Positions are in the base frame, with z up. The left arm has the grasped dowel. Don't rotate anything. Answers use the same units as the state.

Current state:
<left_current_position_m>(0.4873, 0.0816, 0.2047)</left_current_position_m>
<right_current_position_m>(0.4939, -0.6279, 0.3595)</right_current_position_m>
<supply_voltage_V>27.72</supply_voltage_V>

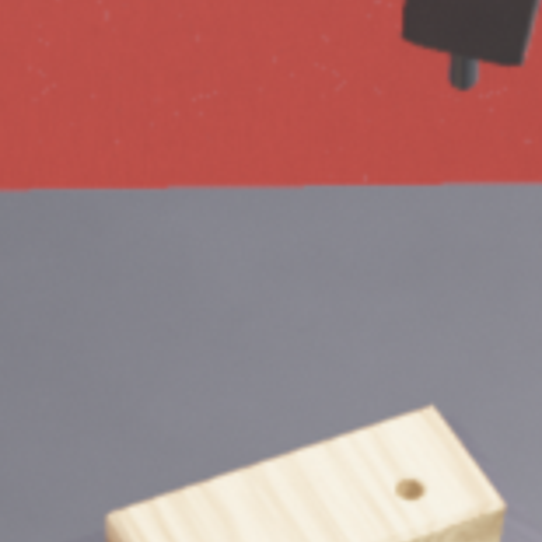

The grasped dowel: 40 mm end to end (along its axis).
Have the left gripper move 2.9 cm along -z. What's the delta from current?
(0.0000, 0.0000, -0.0290)
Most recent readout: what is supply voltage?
27.72 V
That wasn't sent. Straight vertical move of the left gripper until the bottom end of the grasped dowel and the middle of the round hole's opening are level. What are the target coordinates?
(0.4873, 0.0816, 0.1167)
